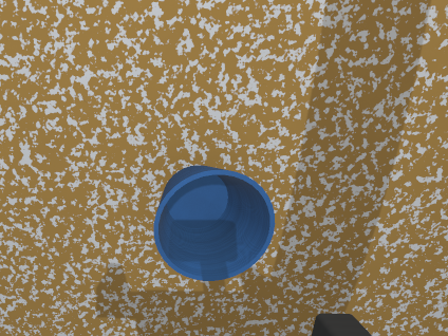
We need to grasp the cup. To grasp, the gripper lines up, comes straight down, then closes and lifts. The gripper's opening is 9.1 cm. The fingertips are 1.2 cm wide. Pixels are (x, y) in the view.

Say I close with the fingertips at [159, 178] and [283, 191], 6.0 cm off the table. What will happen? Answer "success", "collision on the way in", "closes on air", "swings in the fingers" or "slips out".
slips out
